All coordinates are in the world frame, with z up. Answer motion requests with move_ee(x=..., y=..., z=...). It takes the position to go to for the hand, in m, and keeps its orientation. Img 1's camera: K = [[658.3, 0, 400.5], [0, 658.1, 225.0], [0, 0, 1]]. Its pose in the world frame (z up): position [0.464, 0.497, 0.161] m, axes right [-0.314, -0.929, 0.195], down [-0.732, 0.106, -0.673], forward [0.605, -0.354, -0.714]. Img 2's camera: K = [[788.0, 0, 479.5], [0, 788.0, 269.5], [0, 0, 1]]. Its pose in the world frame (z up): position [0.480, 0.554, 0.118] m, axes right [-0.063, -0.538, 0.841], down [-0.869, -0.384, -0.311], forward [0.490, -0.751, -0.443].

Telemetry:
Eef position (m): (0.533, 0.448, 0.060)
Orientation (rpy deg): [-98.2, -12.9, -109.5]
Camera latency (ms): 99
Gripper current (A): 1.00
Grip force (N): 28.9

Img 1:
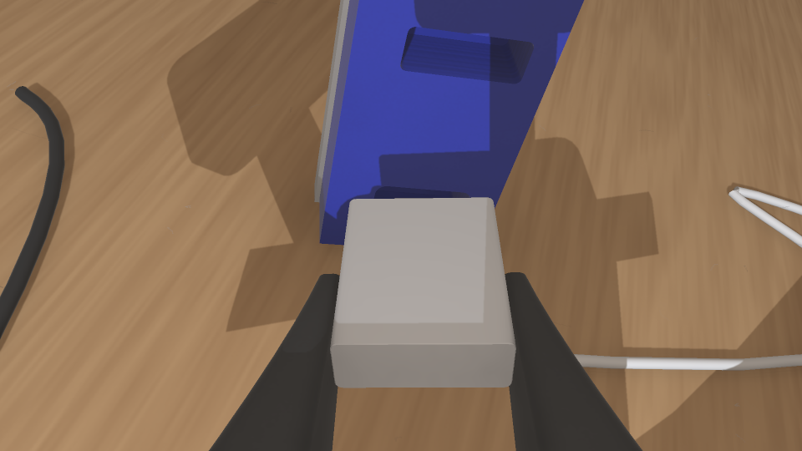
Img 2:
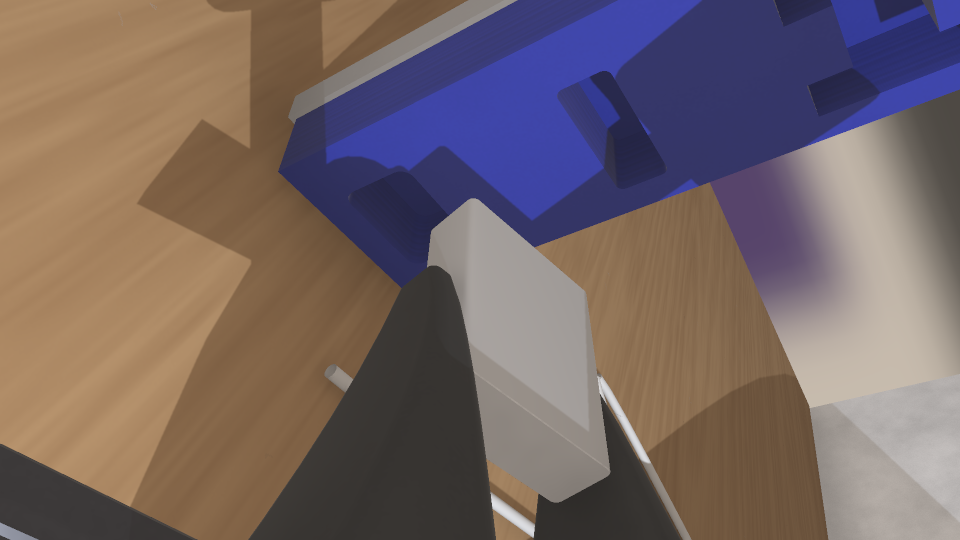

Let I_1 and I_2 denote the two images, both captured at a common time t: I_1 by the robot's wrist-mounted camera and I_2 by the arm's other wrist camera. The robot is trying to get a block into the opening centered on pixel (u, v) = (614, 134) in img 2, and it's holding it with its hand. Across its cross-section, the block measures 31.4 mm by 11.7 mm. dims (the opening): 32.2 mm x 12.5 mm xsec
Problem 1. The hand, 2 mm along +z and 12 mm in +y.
move_ee(x=0.533, y=0.460, z=0.062)
